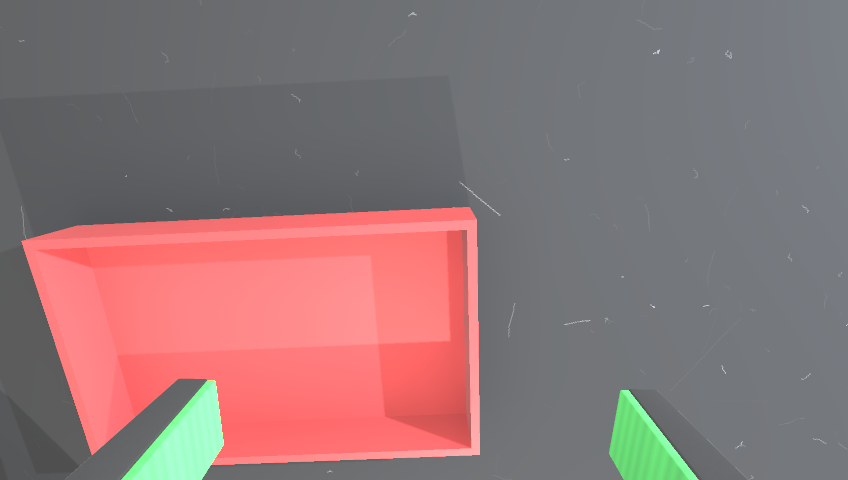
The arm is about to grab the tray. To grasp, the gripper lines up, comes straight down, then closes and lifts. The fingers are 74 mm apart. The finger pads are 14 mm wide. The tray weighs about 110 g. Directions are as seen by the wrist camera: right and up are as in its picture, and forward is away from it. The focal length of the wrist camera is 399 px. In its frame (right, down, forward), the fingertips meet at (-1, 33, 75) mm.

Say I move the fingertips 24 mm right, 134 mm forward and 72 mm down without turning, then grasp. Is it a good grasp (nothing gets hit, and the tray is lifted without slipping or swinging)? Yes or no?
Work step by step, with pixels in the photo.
Open fingertips: (396, 438) and (537, 442)
Their height above the table: 9 mm
Way in: a finger hits the tray at (393, 455).
Answer: No

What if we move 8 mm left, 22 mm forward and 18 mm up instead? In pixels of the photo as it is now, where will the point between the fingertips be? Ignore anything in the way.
(386, 302)

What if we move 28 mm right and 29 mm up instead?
(565, 265)

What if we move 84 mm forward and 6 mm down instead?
(420, 338)

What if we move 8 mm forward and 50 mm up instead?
(418, 161)

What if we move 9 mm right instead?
(466, 417)

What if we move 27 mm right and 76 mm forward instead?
(493, 328)
